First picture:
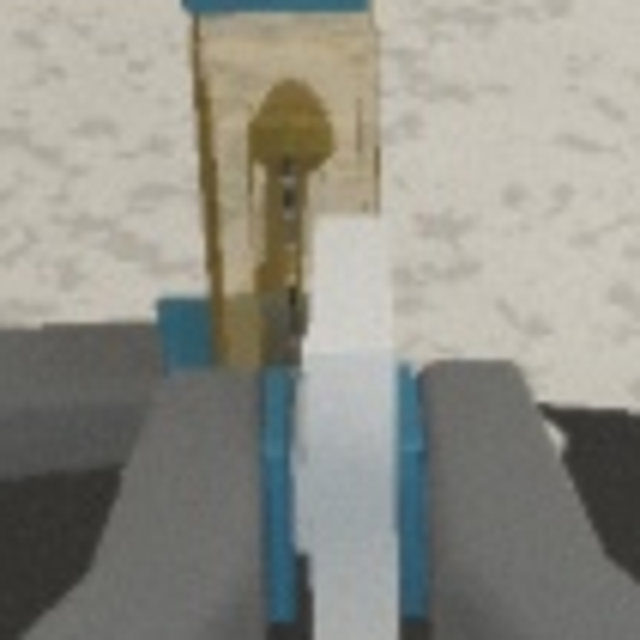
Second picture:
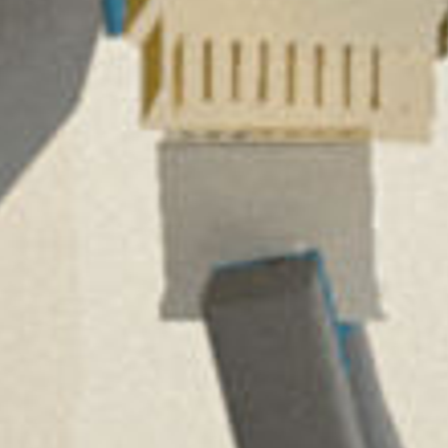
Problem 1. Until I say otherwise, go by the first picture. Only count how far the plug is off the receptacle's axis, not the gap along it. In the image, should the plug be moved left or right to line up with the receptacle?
Left
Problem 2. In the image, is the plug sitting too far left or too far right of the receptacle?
Right
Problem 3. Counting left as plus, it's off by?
-5.0 mm
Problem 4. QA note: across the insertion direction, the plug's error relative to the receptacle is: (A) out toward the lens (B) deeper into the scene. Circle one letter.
B
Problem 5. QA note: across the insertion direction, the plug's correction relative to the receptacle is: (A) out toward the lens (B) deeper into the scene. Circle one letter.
A
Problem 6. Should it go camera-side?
Yes.
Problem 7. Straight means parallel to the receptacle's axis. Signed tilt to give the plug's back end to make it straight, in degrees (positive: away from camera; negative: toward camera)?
+4°
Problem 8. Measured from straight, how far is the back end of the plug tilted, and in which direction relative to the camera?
4°, toward the camera
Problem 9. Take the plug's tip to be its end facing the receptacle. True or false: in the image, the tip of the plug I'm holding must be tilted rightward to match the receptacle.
False
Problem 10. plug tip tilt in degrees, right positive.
2
